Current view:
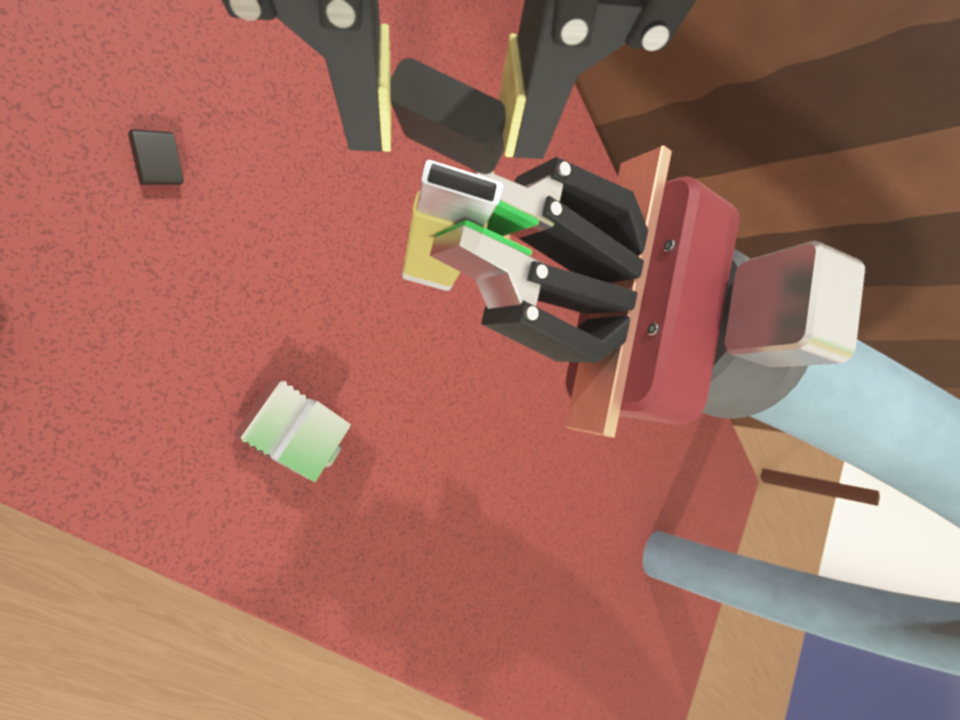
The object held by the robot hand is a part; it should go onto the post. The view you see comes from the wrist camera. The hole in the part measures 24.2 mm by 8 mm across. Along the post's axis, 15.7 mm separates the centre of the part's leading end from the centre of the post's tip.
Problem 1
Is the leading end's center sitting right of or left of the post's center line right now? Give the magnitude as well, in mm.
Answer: left, 6.1 mm
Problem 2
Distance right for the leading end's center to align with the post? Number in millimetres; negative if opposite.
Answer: 6.1
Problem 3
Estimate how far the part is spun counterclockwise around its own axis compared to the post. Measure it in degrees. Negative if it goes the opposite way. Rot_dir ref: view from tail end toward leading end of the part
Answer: -13
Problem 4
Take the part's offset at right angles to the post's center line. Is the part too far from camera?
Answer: Yes
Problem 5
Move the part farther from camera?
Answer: No
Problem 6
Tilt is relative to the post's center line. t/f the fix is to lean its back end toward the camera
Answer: false
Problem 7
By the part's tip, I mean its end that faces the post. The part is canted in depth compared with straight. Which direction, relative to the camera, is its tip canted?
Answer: Away from the camera
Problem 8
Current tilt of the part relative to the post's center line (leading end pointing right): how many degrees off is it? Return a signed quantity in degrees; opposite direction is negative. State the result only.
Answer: 11
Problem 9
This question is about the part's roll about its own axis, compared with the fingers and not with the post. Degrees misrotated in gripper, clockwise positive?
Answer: +27°
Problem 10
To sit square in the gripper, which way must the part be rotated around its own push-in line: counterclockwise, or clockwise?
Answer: It must be rotated counterclockwise, by 27 degrees.
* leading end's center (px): [453, 138]
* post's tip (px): [462, 182]
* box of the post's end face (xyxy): [421, 159, 503, 205]
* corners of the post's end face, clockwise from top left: [426, 159], [503, 183], [497, 205], [421, 181]
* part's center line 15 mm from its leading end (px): [447, 110]
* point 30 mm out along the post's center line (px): [482, 130]
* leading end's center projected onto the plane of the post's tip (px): [446, 164]
